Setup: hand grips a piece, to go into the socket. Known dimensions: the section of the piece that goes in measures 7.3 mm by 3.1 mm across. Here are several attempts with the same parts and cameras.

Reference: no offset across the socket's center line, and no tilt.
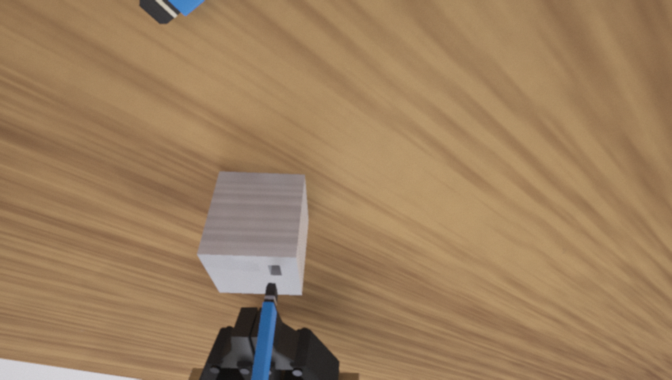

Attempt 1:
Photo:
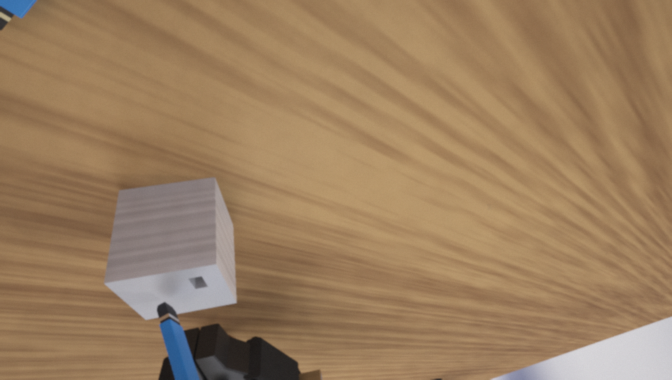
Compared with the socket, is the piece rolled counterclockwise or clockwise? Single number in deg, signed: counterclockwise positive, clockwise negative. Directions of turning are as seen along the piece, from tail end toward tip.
6
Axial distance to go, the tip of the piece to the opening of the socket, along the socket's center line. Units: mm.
3.3 mm
